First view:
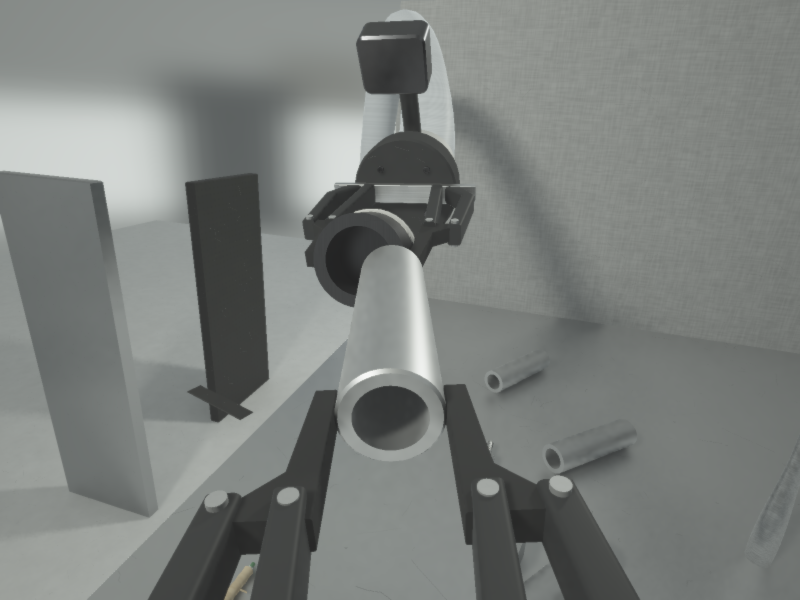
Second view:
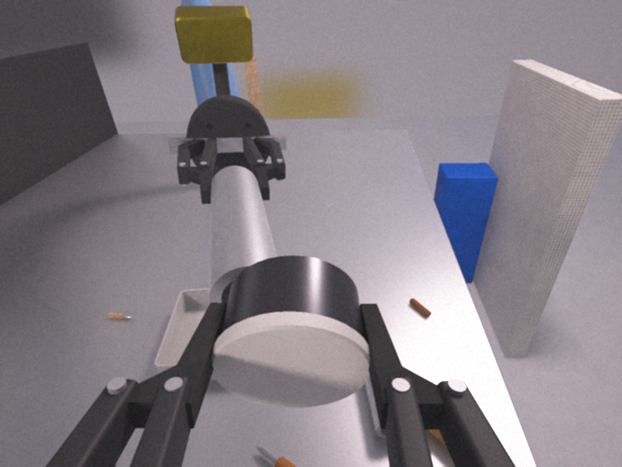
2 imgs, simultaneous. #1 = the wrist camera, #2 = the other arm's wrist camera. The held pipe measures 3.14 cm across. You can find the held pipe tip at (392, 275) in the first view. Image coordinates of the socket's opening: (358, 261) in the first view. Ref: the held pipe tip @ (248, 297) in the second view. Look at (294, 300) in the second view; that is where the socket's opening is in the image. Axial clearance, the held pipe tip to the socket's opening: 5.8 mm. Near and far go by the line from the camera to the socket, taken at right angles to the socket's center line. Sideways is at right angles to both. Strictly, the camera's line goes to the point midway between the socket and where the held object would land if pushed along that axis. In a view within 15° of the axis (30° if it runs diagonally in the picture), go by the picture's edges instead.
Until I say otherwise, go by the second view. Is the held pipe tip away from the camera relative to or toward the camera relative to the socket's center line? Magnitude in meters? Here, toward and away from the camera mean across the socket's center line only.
Away, 0.0078 m
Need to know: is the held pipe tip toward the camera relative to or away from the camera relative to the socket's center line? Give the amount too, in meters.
Away, 0.0078 m
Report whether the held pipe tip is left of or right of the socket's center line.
Left
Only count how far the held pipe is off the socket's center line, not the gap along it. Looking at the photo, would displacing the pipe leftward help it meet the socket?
No
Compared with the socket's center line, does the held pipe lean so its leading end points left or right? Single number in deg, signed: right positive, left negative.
11
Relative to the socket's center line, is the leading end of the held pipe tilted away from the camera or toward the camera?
Toward
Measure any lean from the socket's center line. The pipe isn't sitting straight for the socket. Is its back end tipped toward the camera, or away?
Away
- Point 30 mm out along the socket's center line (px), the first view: (339, 268)
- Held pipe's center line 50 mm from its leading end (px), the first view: (391, 316)
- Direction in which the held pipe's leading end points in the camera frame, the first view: [-0.01, -0.39, 0.92]
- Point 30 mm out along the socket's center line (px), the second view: (296, 247)
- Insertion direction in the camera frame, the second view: [0.00, 0.66, -0.75]
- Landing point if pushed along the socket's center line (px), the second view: (246, 309)
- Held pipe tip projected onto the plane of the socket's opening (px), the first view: (394, 273)
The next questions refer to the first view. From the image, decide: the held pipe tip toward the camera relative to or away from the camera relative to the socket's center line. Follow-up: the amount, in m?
Toward, 0.0143 m
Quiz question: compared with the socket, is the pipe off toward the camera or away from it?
Toward it
